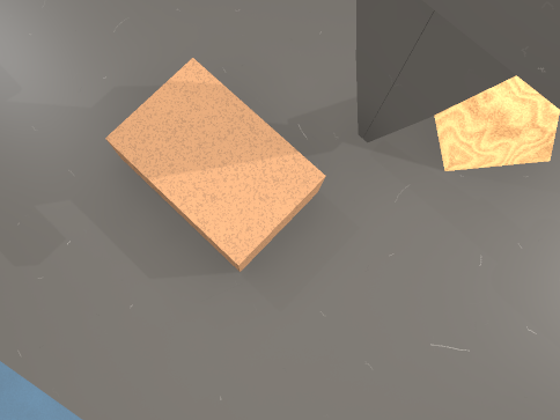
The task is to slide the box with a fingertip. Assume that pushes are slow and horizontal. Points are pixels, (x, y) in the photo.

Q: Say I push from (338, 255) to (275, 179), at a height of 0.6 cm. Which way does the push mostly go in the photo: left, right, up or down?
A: up

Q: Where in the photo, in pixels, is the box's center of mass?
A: (216, 166)

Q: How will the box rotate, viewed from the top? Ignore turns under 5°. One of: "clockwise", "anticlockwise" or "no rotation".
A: anticlockwise
